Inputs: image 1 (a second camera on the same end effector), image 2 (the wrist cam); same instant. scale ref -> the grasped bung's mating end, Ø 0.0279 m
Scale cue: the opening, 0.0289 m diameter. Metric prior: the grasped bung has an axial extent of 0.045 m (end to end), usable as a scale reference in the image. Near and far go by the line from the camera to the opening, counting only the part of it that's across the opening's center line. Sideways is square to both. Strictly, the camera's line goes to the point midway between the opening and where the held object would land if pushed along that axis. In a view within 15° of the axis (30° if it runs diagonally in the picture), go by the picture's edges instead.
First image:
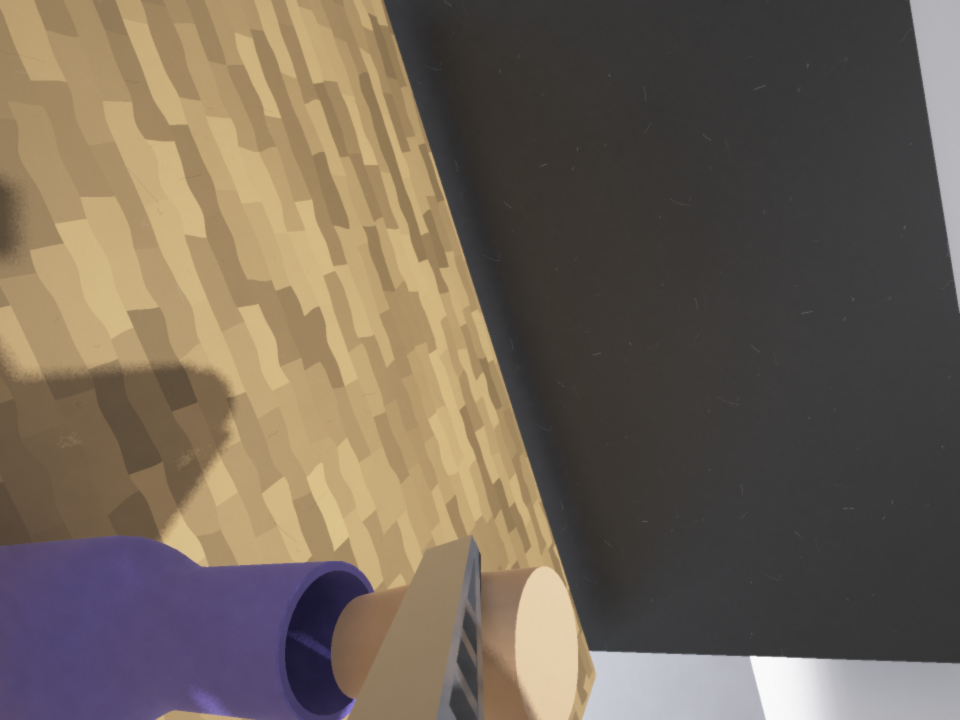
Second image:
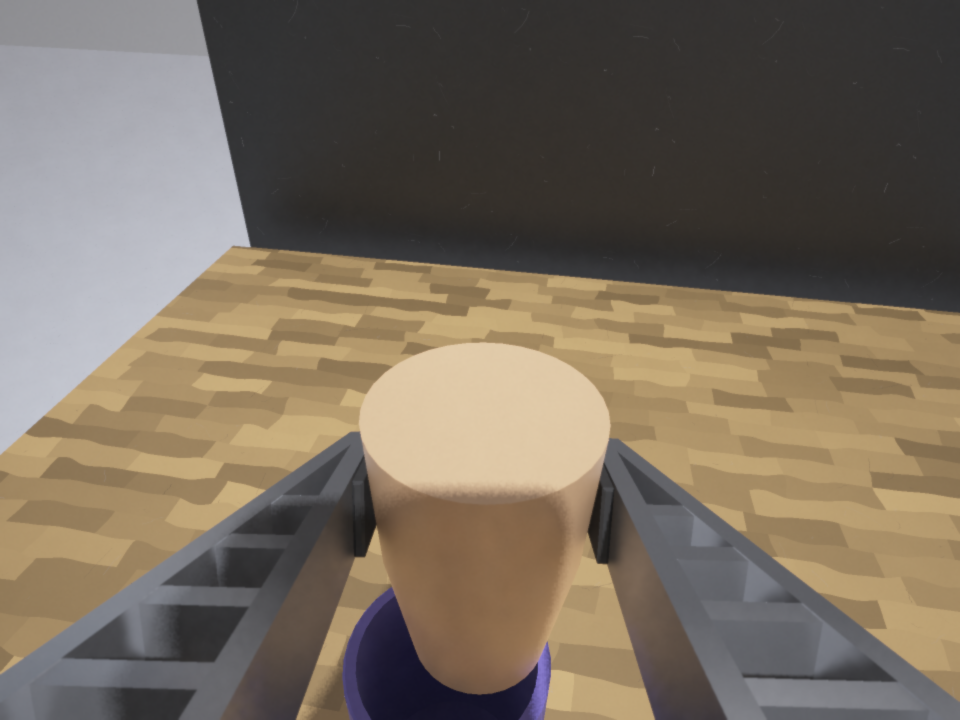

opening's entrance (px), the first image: x=335, y=639
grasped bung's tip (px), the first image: x=363, y=645
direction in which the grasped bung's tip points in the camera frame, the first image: [-0.87, 0.19, 0.45]
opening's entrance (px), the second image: x=447, y=656
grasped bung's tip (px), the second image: x=479, y=627
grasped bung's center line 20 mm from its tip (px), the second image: x=481, y=546
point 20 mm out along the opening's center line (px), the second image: x=445, y=581
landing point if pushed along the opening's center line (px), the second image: x=478, y=639
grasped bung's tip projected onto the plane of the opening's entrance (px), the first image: x=352, y=645
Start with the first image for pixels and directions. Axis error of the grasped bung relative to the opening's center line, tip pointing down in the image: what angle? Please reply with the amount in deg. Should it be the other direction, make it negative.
1
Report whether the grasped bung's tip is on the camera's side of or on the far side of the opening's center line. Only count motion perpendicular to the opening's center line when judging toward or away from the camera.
far side
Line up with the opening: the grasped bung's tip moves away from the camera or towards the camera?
towards
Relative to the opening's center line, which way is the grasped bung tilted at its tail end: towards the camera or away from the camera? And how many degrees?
1° away
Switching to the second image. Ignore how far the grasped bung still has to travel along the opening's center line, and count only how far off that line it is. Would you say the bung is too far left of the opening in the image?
No
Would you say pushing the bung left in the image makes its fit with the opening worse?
No
